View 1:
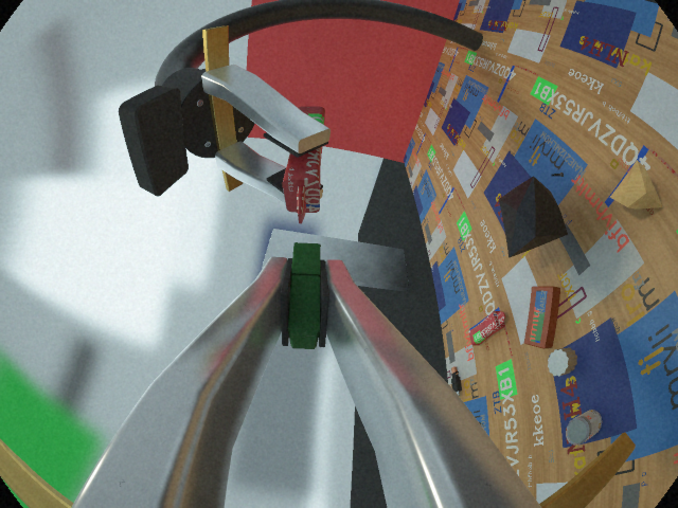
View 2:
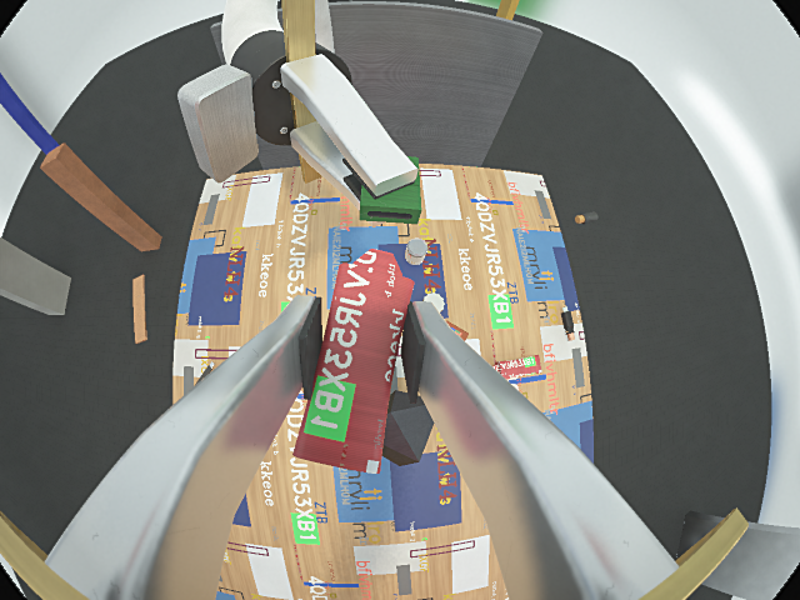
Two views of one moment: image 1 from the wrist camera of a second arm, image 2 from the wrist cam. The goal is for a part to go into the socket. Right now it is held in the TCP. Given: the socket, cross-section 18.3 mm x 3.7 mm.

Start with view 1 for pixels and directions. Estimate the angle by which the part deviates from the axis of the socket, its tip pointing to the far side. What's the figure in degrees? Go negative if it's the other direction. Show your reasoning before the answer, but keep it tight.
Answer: Tip at (299, 219)
30 mm back along its center line: (305, 169)
If it were straight, that would be at (304, 177)
The difference has a component of 8.0 px to the near side
At about 1.52 px/mm, that's 8.0 / 1.52 = 5.3 mm
Its back end leans asin(5.3 / 30) = 10° that way, so its tip points to the far side
=> +10
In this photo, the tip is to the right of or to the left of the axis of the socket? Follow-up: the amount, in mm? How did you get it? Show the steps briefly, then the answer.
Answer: Tip at (299, 219), socket at (306, 261)
Gap along the axis ≈ 20.1 mm
Pushed straight in, it lands at (296, 256)
Its miss has a component of 10.0 px left
Scale that way ≈ 2.5 px/mm
Offset = 10.0 / 2.5 = 4.0 mm
=> Left, 4.0 mm
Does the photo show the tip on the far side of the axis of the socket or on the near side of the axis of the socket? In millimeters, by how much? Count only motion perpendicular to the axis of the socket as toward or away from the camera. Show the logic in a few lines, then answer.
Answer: View 1: tip at (299, 219), socket at (306, 261)
View 2: tip at (381, 251), socket at (389, 215)
Let g be the gap along the axis, d the offset away from view 1's camera, and s the offset to the right in view 1
s ≈ -4.0 mm
In view 1 it looks 18.5 mm out along the axis: 0.84 g - 0.54 d - 0.01 s = 18.5
In view 2 it looks -2.6 mm across the axis (right is positive): 1.0 d - 0.07 s = -2.6
Solving: g = 20.1 mm, d = -2.9 mm
=> Near side, 2.9 mm
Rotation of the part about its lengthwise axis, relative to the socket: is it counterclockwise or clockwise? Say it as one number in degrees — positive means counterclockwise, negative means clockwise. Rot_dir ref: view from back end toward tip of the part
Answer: -4
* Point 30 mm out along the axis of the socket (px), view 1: (309, 208)
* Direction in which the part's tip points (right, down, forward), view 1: [0.00, 0.91, -0.42]
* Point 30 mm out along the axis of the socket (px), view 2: (388, 282)
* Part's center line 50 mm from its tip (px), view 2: (349, 394)
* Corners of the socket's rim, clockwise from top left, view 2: (367, 210), (412, 214), (411, 219), (367, 216)
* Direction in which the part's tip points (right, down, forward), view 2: [0.17, -0.91, 0.38]
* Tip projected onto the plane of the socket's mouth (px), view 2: (383, 208)
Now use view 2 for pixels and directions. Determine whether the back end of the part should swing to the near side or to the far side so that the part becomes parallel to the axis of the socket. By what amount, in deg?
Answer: 0 degrees
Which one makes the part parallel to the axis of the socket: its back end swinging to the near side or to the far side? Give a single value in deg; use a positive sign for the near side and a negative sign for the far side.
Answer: 0
